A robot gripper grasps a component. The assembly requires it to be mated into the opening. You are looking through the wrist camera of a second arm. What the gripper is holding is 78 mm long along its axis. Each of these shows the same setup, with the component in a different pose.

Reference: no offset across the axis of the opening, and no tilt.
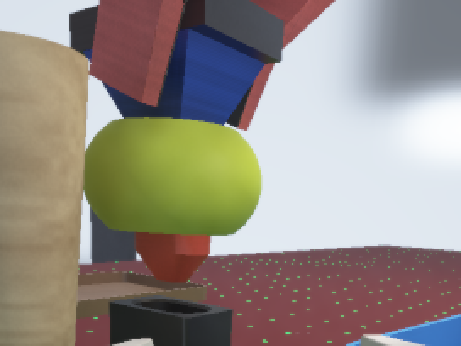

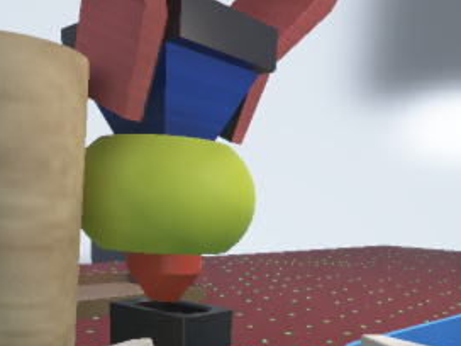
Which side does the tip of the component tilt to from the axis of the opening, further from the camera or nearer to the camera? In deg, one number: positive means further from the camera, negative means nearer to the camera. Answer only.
0.0

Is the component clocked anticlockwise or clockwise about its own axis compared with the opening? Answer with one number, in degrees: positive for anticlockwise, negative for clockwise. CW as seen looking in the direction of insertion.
-5.9

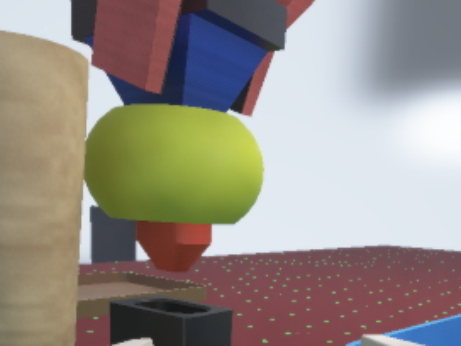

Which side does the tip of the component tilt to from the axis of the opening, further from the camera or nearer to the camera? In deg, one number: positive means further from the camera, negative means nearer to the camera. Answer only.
0.3

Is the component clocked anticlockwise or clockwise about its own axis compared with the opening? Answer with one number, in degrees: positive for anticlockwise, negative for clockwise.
0.0

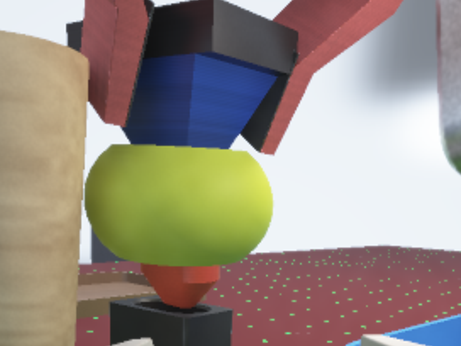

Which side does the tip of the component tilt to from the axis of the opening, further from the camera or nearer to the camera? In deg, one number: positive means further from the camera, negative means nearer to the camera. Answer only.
5.0

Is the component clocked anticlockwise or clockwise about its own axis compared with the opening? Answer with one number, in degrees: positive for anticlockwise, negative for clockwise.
-0.6

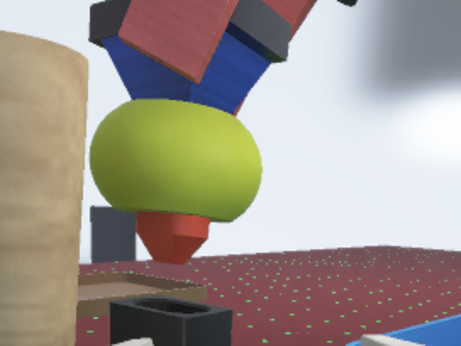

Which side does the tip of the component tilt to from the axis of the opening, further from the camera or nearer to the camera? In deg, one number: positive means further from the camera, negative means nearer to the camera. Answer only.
-3.9

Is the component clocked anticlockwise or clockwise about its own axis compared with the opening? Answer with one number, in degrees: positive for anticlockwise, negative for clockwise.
-0.2

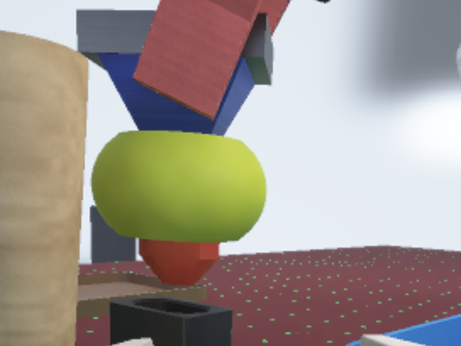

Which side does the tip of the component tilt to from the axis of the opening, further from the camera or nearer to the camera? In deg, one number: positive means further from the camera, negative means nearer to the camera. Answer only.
1.4

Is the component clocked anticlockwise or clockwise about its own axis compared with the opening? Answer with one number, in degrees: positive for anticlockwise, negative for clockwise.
29.9

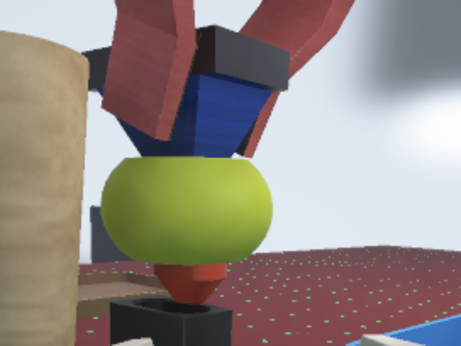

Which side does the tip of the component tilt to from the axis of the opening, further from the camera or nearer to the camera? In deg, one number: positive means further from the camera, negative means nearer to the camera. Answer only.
3.3

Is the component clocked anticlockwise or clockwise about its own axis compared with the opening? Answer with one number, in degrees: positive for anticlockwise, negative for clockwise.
0.0

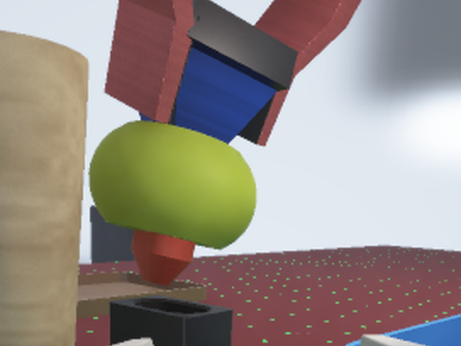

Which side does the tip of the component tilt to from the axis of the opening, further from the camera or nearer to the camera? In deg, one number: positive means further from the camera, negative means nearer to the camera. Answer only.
-4.5

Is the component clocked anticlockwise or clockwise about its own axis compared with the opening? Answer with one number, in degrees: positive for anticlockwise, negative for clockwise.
-20.5
